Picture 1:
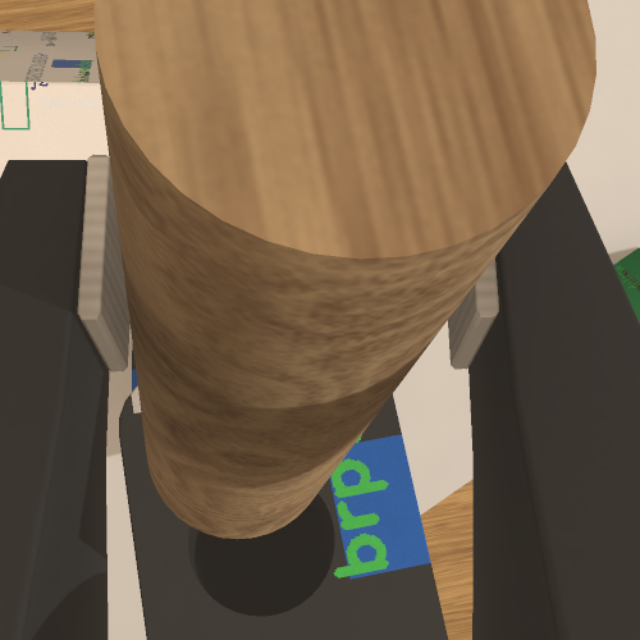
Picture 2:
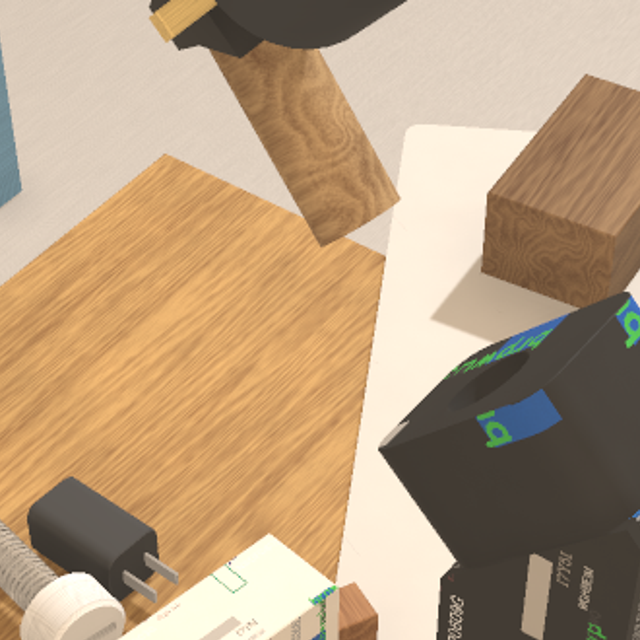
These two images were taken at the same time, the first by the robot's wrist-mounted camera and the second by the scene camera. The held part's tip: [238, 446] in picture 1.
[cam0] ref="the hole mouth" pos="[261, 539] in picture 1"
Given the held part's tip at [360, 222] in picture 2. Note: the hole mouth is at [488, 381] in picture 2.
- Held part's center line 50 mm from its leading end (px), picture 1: [261, 360]
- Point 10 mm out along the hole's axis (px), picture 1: [260, 533]
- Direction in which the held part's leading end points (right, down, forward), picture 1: [-0.12, 0.34, 0.93]
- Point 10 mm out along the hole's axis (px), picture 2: [471, 356]
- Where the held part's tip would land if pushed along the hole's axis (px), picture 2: [473, 387]
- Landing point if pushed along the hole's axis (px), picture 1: [252, 508]
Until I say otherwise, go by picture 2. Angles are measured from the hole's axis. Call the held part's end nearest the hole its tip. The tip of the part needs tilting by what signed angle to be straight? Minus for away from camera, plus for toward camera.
-3°
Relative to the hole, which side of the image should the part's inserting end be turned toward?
Right
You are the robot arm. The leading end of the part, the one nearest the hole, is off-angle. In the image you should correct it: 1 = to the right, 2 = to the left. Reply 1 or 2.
1
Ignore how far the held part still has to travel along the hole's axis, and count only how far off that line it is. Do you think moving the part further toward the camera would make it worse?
No
